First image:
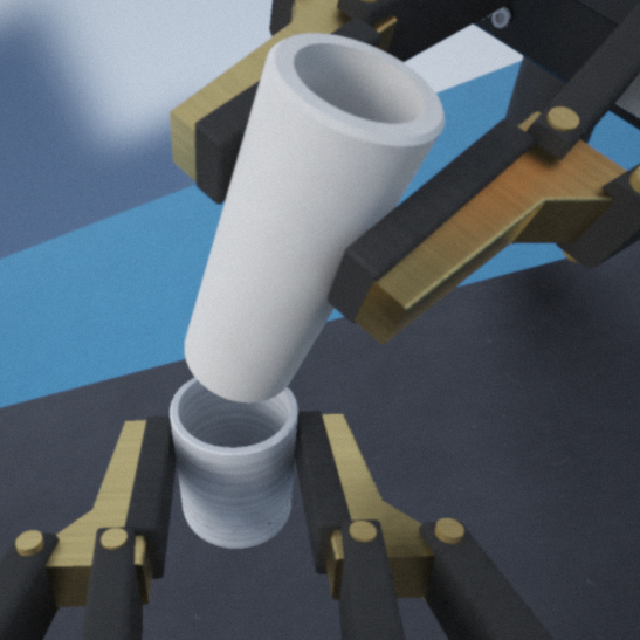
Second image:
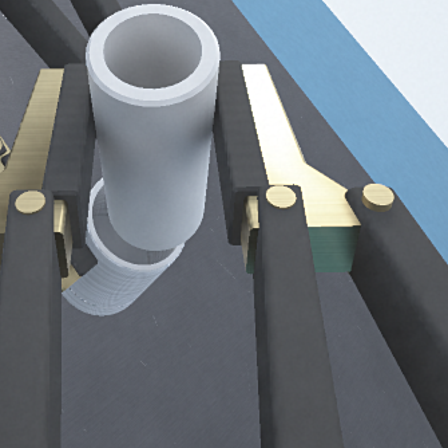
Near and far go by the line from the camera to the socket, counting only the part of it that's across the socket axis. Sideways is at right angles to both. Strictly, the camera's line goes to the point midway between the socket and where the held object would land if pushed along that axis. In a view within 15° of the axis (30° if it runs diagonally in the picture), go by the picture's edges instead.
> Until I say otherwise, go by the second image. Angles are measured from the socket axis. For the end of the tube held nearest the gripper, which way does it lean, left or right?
left

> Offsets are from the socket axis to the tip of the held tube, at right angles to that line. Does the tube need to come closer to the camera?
No.

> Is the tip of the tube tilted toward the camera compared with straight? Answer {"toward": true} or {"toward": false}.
{"toward": false}

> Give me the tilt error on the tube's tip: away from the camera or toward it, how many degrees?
Away from the camera, 13°

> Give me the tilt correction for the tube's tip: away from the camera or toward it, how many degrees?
Toward the camera, 13°
